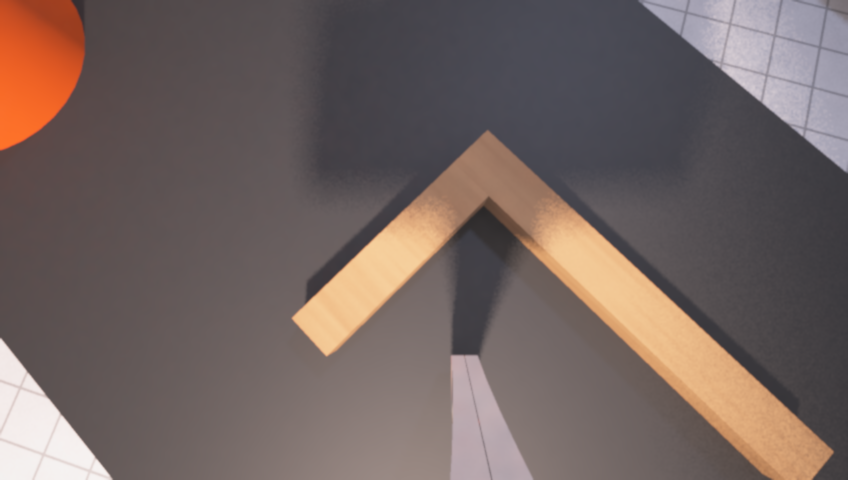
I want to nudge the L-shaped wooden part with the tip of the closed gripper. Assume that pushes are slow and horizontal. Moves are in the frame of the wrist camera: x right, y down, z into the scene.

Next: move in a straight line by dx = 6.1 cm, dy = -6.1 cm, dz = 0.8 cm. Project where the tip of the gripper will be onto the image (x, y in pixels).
(654, 171)

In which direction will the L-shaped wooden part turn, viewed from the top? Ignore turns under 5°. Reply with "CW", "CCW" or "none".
none
